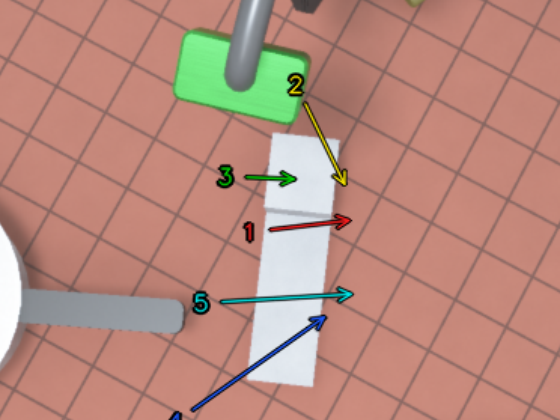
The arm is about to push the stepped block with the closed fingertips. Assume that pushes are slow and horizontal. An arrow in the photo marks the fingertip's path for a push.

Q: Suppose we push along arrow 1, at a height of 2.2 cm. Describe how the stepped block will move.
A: It slides along with almost no turn.
